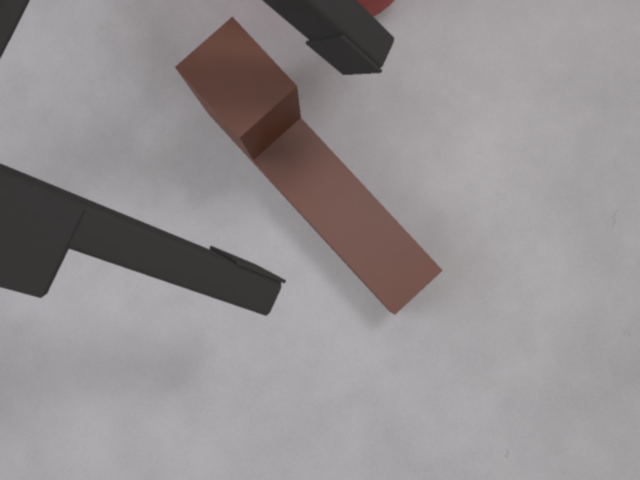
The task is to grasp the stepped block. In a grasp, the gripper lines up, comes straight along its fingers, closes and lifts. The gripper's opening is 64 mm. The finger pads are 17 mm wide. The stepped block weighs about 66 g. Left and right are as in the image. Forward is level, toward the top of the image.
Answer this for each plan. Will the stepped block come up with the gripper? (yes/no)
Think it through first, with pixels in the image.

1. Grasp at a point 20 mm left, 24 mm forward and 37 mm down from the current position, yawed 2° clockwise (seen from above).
Open fingertips: (223, 205) and (302, 52)
Their height above the table: 27 mm
Way in: clear.
The fingers overlap it by 37 mm from their tips.
Width at the pads: 32 mm
Once gripped, the pads press on it head-on.
Weight: about 66 g
Center of mass: (293, 156)
The pads can hold that.
Answer: yes
